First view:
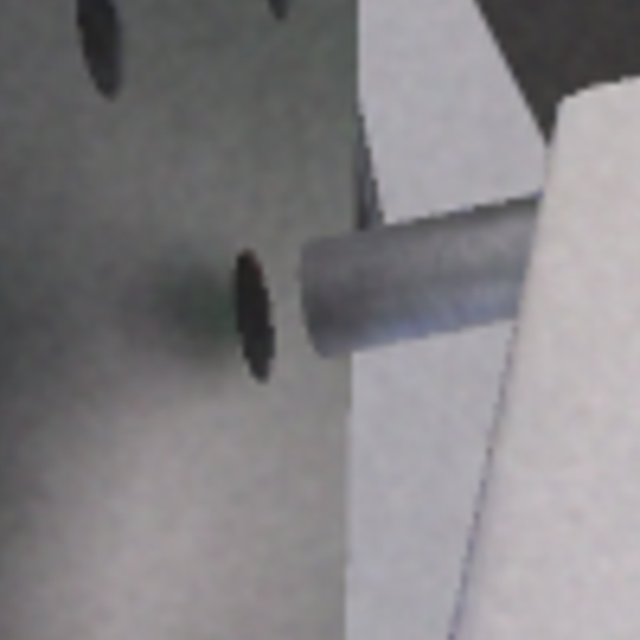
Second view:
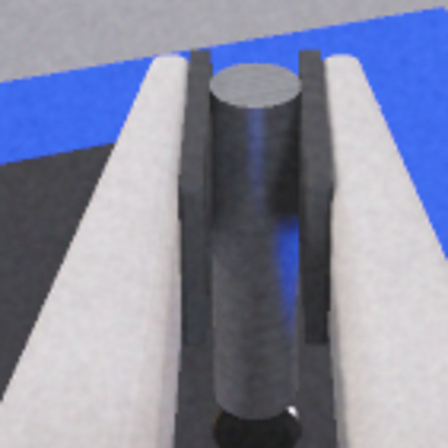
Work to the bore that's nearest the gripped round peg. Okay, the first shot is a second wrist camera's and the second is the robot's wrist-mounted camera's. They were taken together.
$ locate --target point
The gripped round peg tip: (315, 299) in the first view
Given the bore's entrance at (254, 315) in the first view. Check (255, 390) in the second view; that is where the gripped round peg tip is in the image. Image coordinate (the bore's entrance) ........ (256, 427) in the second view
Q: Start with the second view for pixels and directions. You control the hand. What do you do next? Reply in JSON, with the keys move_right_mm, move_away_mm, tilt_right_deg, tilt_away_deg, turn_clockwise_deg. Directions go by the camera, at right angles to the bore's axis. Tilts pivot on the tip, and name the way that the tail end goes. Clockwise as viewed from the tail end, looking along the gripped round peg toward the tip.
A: {"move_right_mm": 0.1, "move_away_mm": -0.2, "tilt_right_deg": 0, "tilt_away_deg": 0, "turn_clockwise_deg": 0}
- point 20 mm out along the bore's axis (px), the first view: (561, 251)
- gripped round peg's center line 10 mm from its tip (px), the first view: (468, 268)
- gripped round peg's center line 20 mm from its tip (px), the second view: (255, 199)
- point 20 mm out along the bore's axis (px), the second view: (256, 241)
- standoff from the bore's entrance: 4 mm
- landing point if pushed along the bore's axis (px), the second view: (255, 425)
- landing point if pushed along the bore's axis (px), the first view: (254, 312)
